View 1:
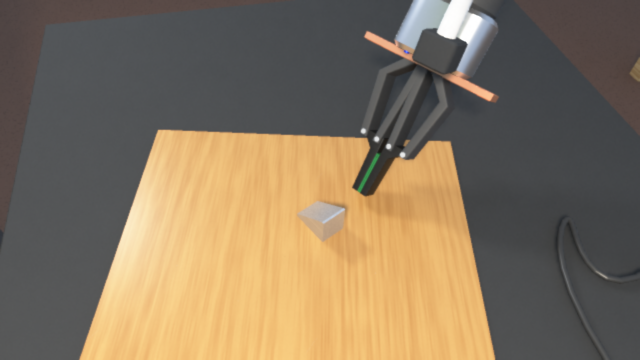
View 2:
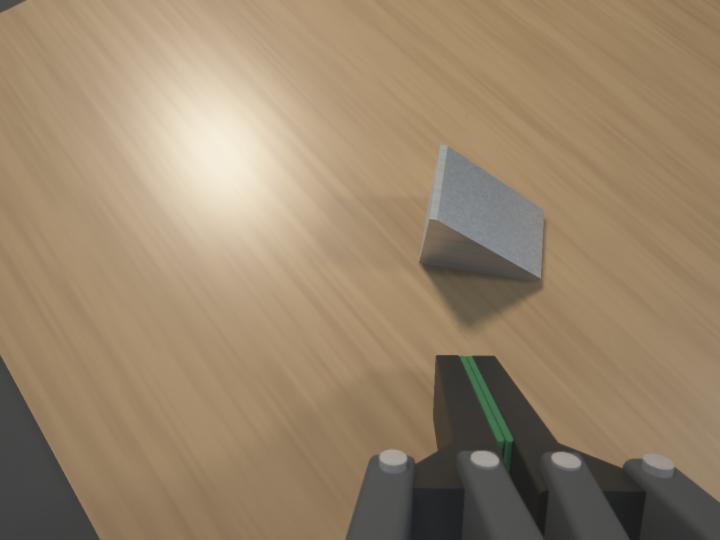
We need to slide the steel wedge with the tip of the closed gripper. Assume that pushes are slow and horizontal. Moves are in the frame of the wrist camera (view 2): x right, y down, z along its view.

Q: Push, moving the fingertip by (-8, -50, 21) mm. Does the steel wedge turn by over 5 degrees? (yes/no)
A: yes

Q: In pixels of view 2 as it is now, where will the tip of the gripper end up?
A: (423, 211)

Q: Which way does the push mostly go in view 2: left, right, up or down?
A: up

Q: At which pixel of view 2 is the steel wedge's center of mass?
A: (471, 220)

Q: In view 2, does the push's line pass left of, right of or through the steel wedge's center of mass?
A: Left of it
